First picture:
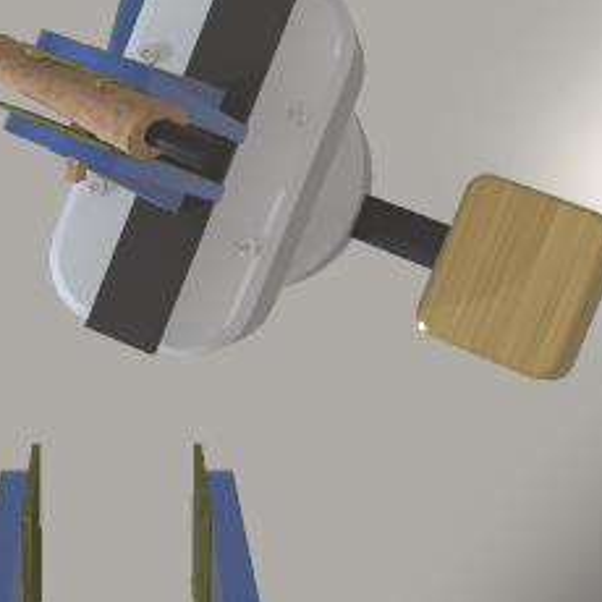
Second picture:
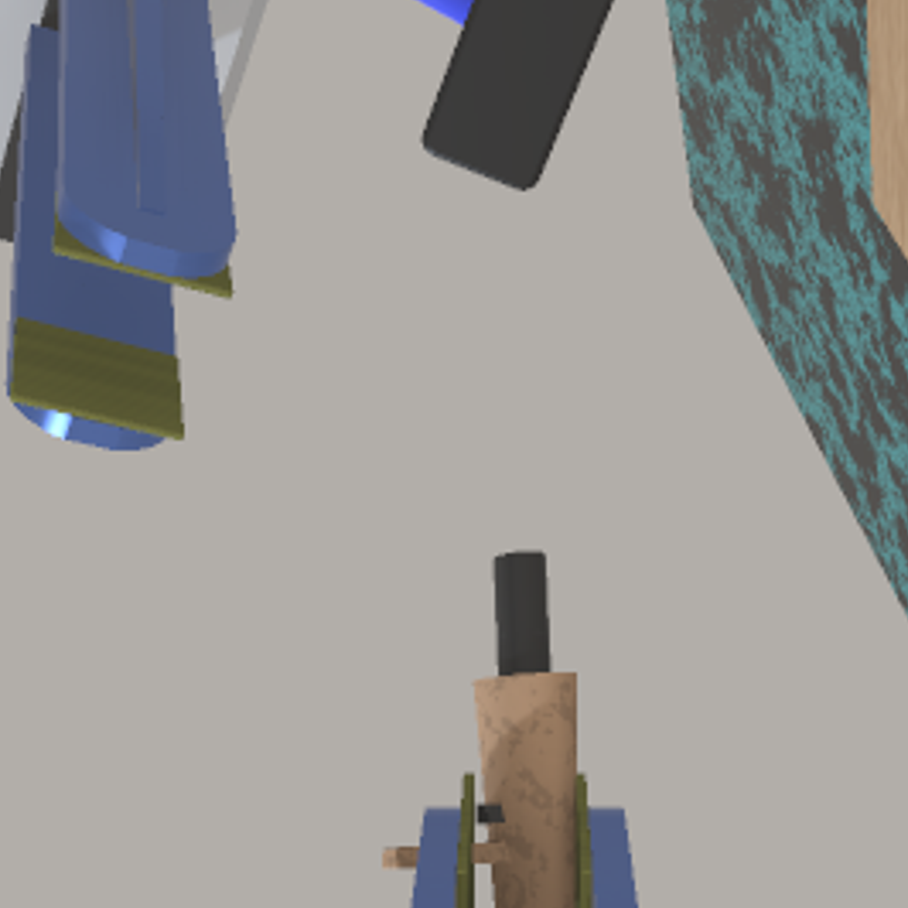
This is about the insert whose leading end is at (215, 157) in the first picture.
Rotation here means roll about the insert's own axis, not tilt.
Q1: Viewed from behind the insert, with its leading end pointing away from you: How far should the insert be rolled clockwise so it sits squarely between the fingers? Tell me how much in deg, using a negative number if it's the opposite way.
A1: -28
